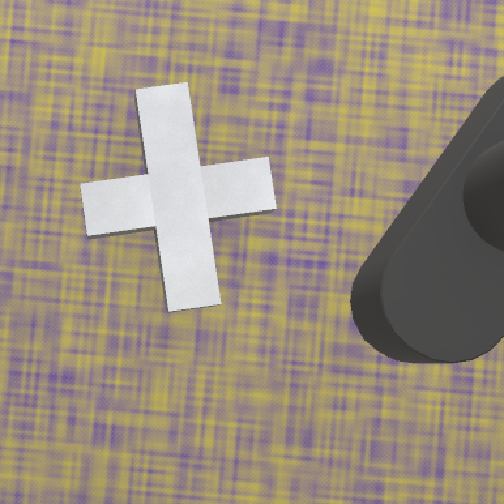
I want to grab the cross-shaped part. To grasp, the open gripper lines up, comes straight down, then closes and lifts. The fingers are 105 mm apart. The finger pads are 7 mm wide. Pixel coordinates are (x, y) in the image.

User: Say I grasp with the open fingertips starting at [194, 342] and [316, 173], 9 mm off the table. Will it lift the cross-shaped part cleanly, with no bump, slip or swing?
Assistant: No
